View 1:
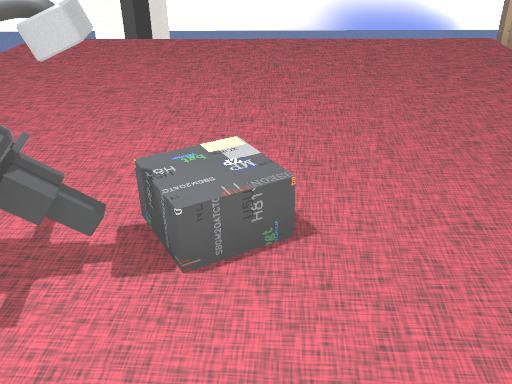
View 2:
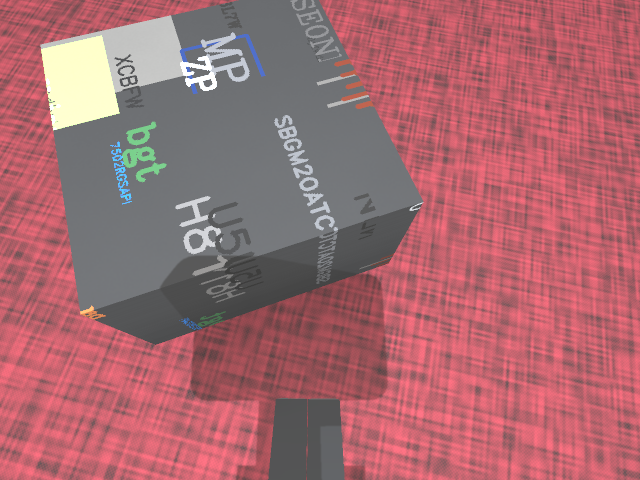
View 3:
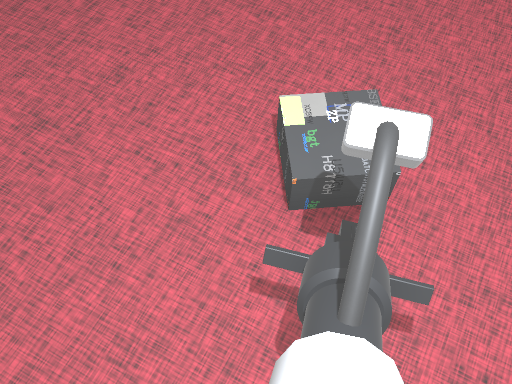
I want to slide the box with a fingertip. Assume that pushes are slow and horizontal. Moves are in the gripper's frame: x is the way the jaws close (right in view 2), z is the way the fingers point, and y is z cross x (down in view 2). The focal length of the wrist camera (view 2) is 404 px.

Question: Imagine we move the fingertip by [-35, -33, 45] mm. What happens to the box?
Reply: It slides, and turns clockwise by about 15° (seen from above).

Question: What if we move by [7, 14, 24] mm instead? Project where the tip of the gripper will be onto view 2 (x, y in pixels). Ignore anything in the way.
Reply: [328, 383]

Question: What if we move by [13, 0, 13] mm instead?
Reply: [350, 381]

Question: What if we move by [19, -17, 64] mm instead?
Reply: [358, 250]

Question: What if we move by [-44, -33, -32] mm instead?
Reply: [53, 463]
